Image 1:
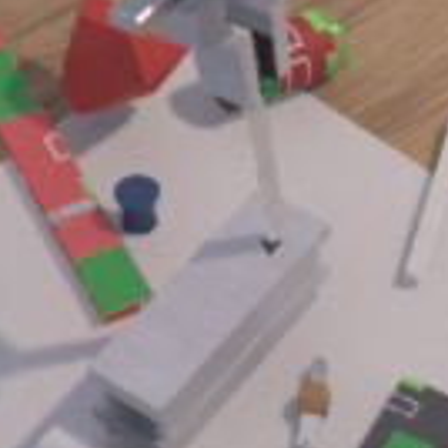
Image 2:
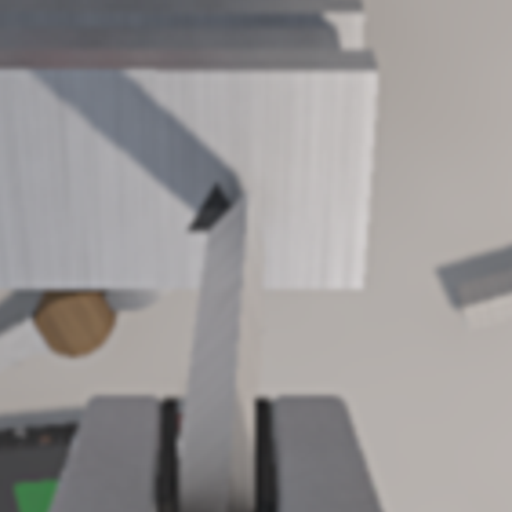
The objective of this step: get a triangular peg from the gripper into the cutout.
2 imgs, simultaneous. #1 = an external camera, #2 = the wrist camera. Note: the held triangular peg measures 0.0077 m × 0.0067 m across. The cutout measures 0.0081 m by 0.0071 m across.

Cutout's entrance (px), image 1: (270,245)
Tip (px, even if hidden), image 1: (275,235)
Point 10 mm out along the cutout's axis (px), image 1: (270,226)
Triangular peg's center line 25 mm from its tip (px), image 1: (265,183)
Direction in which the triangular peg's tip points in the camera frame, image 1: [0.12, 0.75, 0.65]
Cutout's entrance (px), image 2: (216,215)
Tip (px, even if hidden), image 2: (240,221)
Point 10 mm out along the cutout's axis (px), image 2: (216,250)
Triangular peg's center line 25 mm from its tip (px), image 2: (235,293)
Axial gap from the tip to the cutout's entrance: 2.3 mm
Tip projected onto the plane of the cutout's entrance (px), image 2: (240,213)
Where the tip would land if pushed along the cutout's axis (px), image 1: (275,239)
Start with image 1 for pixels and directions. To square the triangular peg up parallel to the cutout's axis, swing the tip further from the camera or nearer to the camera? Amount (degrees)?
2 degrees further
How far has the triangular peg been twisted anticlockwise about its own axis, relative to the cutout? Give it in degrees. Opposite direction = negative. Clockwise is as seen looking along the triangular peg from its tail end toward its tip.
-13
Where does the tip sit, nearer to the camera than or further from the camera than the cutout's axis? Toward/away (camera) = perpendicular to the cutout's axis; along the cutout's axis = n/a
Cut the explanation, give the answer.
Further
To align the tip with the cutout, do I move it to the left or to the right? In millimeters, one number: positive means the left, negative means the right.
1.7
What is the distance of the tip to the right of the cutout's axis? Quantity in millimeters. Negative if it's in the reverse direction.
1.7
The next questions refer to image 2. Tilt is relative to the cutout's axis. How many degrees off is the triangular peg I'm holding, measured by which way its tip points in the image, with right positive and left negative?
2°
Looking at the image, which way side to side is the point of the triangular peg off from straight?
Right
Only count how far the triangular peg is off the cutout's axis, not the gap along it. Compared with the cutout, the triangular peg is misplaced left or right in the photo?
Right
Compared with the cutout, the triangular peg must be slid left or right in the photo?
Left
